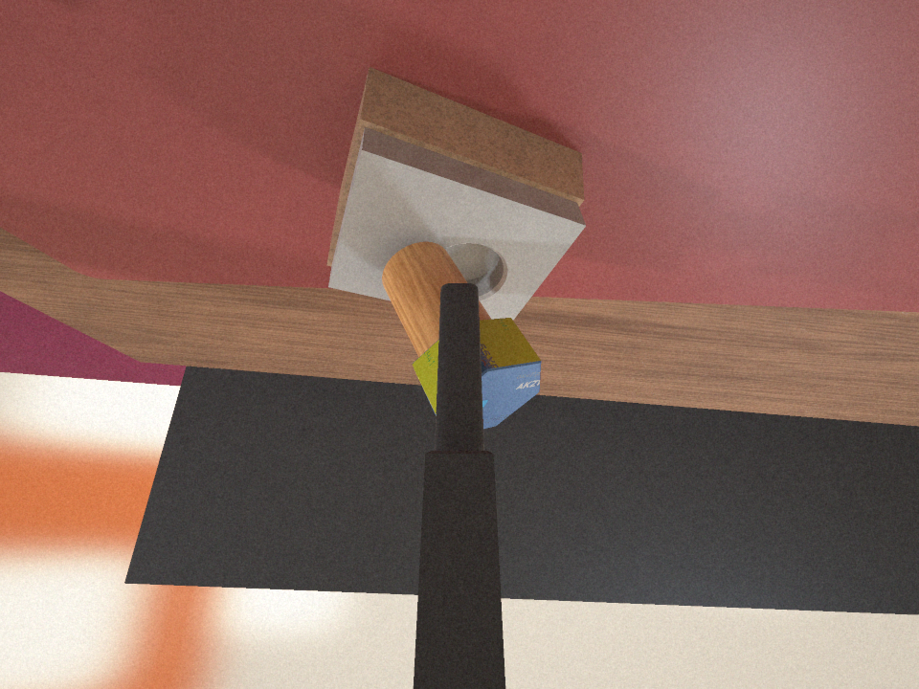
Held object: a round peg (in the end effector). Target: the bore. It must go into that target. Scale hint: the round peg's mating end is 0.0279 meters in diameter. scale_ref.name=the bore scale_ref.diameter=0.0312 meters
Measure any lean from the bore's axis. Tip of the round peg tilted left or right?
Left
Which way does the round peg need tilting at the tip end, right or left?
Right
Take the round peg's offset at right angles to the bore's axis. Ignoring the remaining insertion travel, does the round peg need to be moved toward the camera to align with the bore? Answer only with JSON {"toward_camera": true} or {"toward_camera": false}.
{"toward_camera": false}
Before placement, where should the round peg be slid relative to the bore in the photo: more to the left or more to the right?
It should be slid more to the right.
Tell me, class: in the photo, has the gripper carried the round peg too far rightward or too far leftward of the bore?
It has carried it too far leftward.
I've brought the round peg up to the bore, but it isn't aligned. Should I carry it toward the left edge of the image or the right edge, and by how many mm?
The right edge, 19.6 mm
